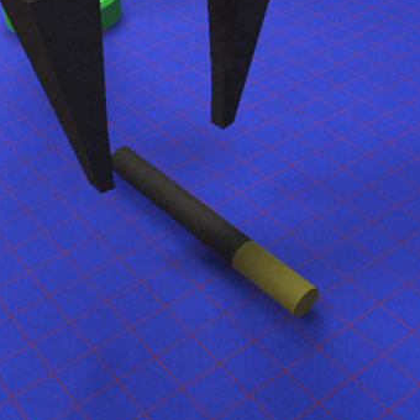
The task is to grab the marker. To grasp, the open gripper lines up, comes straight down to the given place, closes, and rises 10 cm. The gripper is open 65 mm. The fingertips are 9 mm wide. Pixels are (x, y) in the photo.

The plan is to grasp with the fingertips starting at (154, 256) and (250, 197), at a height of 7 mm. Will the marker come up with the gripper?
Yes
